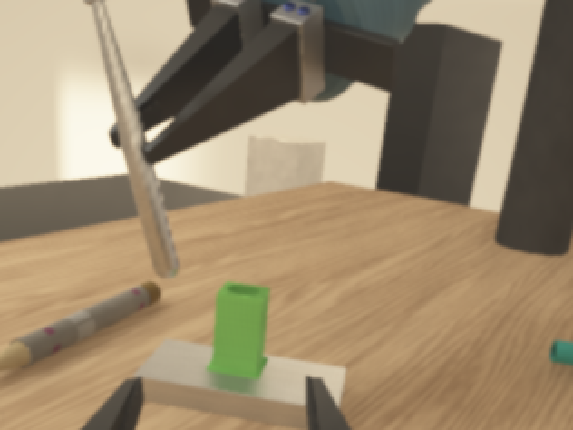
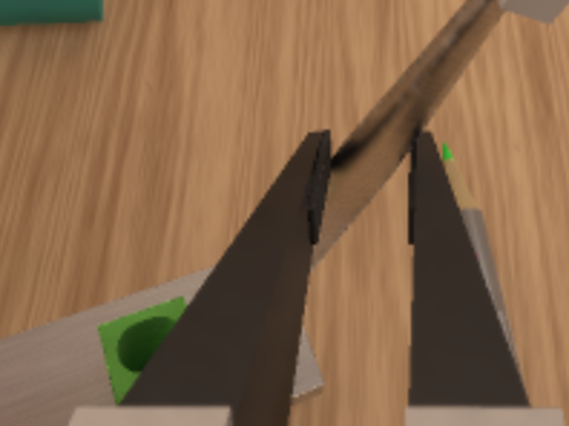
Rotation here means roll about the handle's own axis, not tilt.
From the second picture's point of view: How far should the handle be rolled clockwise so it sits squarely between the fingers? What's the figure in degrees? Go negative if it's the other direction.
+3

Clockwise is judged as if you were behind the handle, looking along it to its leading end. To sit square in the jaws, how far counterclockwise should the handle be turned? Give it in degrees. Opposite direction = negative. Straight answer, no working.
-3
